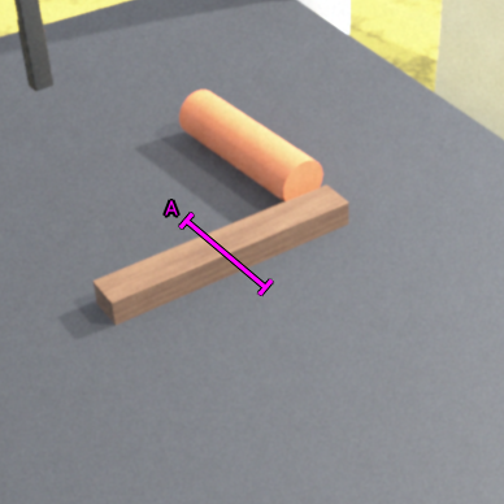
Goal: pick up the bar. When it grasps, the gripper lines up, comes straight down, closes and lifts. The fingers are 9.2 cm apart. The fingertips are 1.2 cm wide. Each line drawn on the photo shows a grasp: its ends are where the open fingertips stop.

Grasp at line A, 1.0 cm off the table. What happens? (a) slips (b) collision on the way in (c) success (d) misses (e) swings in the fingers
c
